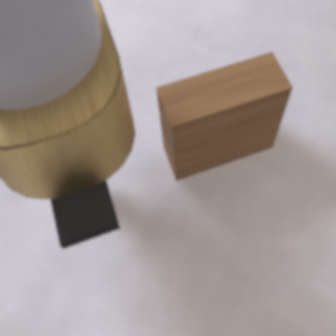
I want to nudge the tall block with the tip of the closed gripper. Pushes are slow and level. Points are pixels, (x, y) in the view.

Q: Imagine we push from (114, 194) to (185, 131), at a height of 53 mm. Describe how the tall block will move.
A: It slides along with almost no turn.
